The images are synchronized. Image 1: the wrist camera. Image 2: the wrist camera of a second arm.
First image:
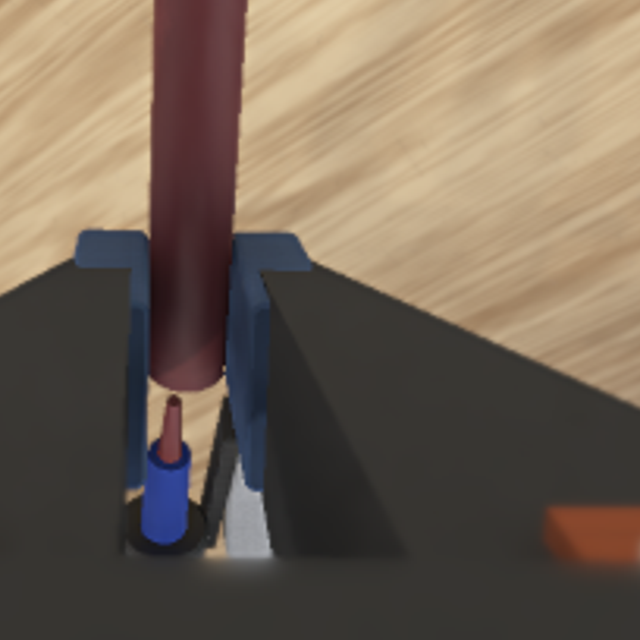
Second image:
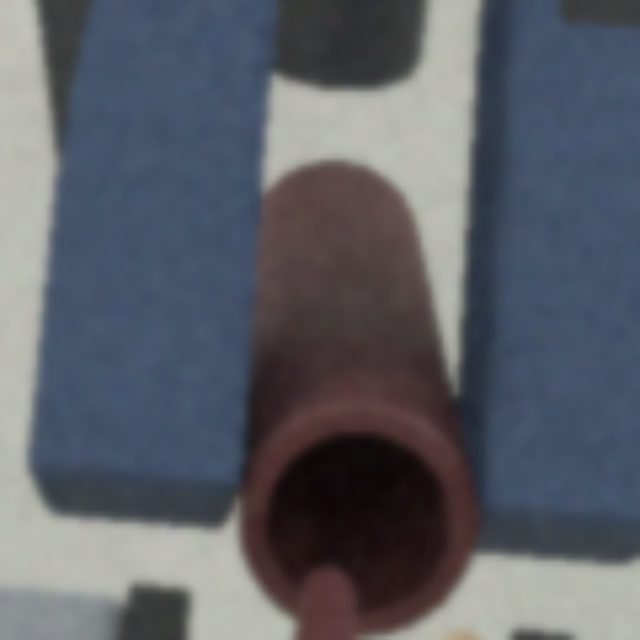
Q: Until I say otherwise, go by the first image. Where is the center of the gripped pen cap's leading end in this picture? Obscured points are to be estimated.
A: [185, 368]
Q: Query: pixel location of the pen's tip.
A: [174, 400]
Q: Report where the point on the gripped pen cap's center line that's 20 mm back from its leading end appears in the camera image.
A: [190, 239]
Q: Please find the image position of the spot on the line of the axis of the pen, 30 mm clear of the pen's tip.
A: [188, 231]
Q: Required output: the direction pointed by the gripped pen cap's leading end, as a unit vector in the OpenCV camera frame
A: [-0.02, 0.82, 0.58]
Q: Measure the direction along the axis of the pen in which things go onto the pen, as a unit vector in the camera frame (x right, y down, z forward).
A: [-0.05, 0.72, 0.70]
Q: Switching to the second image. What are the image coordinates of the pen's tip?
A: [327, 592]
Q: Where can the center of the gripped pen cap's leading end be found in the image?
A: [357, 522]
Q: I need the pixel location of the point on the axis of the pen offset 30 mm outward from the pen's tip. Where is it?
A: [342, 305]
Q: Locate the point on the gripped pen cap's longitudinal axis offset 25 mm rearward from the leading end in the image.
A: [344, 370]
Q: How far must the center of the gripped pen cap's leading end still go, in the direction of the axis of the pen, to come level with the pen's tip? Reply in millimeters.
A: 6.3 mm
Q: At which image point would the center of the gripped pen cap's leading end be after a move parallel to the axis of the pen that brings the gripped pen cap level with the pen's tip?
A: [355, 593]
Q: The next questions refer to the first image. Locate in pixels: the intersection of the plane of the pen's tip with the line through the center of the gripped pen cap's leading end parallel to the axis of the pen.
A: [182, 401]
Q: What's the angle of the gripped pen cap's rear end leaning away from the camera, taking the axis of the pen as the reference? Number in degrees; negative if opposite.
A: 9
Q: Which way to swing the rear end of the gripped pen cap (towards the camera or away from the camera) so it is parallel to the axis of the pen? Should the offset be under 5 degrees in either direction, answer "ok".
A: towards
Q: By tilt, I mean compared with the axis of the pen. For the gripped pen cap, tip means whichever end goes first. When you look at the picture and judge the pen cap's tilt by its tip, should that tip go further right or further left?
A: The tip should go further left.
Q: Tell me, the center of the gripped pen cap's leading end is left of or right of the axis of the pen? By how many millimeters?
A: right, 1.1 mm
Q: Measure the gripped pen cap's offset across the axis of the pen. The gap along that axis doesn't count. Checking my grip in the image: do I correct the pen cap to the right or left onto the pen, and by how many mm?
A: Left, 1.1 mm
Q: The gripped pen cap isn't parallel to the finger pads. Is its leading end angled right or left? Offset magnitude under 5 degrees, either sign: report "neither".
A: neither
